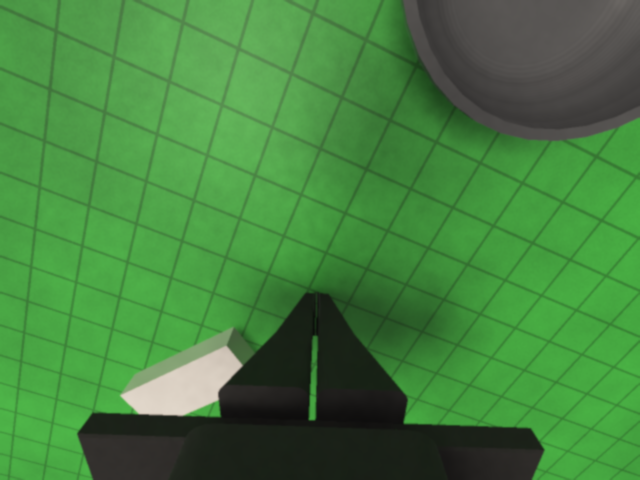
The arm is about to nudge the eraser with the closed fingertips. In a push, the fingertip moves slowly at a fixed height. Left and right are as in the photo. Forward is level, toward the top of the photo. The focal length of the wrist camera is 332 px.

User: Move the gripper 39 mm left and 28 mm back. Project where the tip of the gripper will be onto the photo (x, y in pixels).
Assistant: (229, 355)

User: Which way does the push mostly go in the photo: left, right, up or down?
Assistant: left

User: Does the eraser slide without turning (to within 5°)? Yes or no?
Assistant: Yes
